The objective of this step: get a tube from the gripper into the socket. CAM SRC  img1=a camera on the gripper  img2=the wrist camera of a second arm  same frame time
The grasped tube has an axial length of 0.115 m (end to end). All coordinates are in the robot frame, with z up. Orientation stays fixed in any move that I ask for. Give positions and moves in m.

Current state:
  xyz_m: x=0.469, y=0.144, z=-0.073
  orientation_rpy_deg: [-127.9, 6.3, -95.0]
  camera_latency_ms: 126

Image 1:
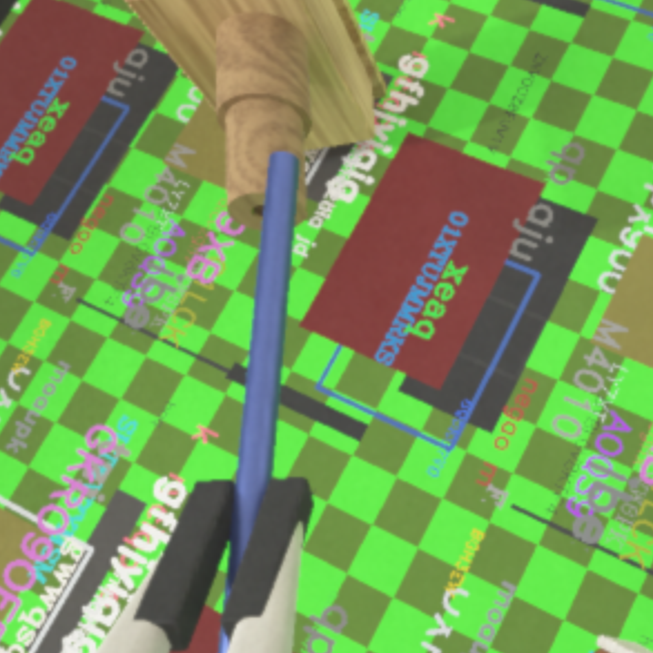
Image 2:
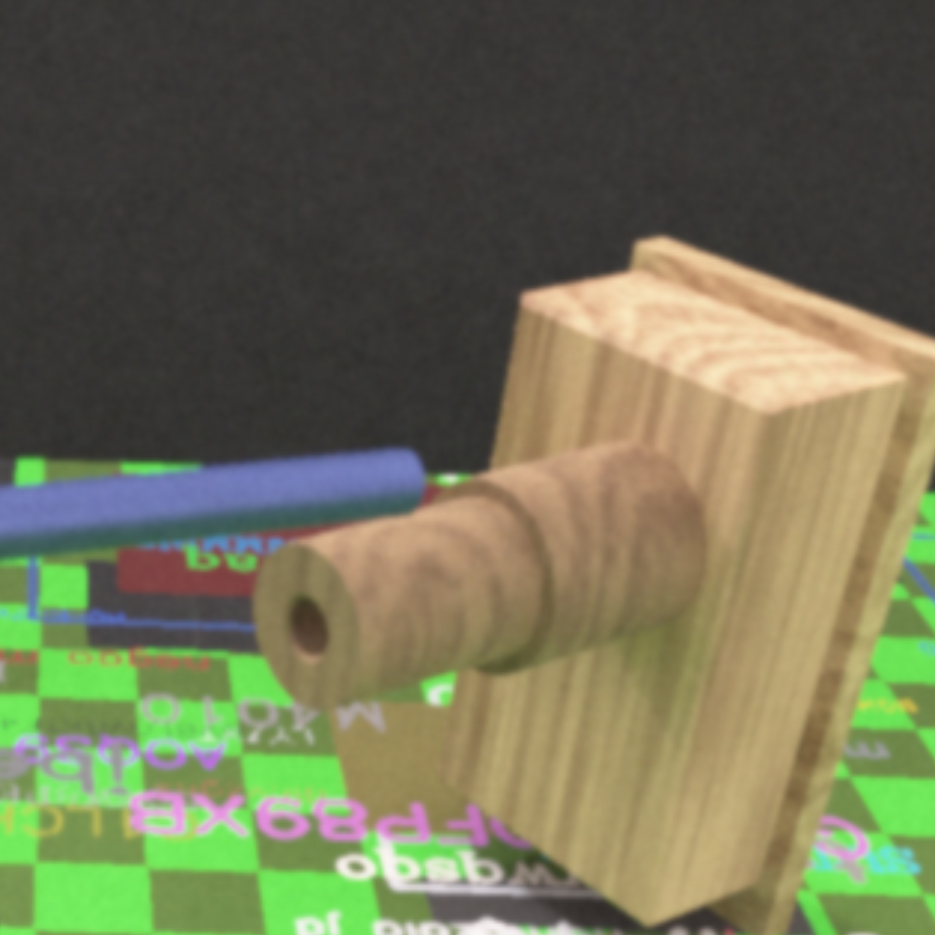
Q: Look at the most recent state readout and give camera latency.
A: 126 ms

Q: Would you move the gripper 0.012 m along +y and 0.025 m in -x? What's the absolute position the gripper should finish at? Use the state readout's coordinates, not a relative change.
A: x=0.444, y=0.156, z=-0.073
